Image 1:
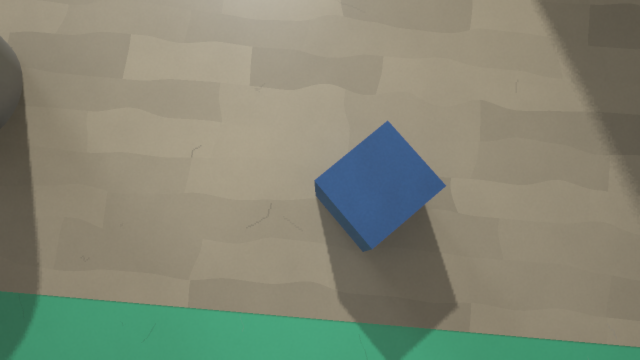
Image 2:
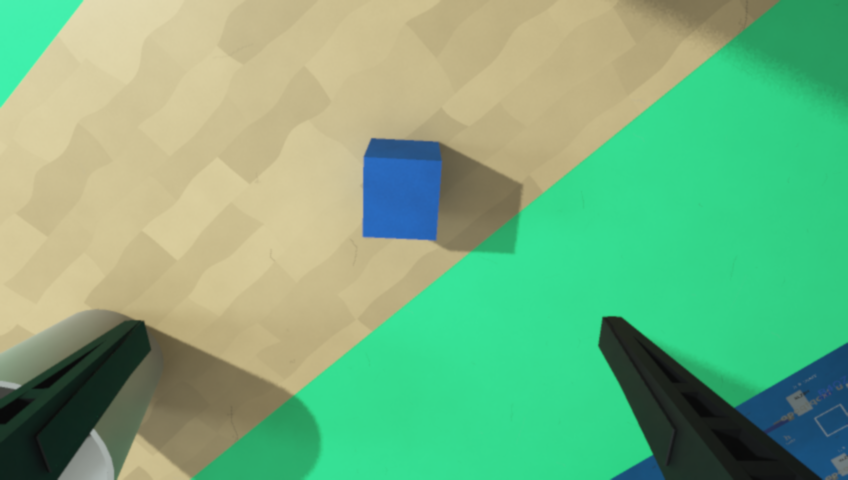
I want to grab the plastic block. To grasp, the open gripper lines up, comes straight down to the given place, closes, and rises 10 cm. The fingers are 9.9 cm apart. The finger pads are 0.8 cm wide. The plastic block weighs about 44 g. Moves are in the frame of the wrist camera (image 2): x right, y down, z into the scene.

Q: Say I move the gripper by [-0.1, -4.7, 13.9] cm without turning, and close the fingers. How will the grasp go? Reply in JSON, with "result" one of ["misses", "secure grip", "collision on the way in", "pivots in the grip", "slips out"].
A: {"result": "secure grip"}

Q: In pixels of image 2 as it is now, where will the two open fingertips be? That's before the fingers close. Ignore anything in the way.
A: [297, 186] and [501, 184]

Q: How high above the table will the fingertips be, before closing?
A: 1.3 cm
